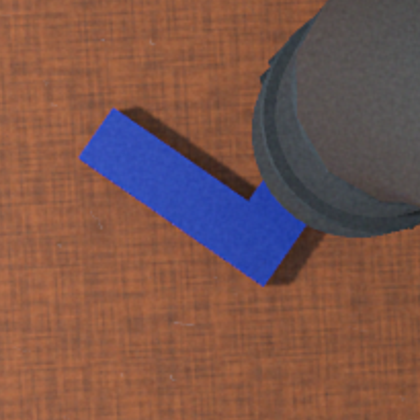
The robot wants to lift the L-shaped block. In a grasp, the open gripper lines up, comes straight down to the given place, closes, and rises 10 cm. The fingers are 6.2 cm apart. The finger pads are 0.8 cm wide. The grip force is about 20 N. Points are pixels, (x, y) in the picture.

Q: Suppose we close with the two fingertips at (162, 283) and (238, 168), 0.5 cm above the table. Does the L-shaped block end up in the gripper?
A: Yes
